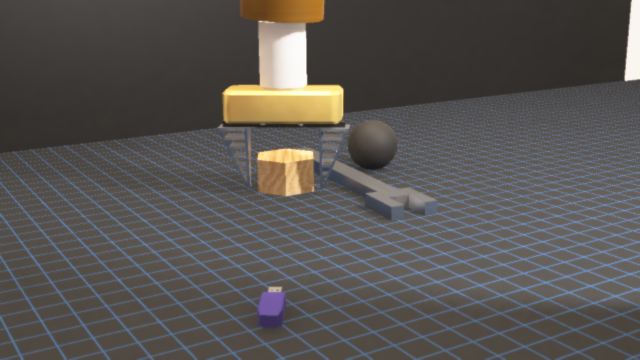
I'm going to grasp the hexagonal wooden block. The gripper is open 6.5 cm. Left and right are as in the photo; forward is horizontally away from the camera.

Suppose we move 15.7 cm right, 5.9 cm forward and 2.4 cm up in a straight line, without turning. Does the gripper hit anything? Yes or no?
Yes
